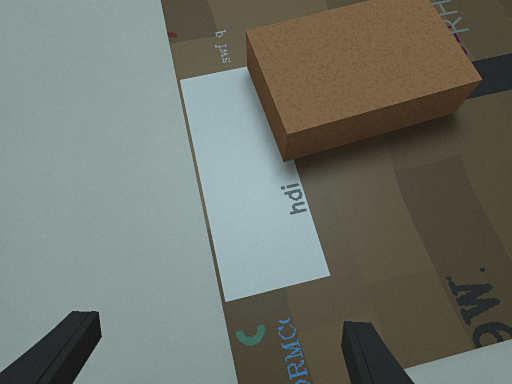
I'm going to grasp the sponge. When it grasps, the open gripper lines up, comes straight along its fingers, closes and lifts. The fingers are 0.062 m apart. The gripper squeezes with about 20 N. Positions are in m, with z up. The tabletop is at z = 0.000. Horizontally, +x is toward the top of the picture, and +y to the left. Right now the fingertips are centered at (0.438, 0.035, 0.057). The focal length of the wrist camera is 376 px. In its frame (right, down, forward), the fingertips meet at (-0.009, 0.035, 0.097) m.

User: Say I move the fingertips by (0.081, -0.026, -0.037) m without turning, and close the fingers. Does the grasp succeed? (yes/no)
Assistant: no
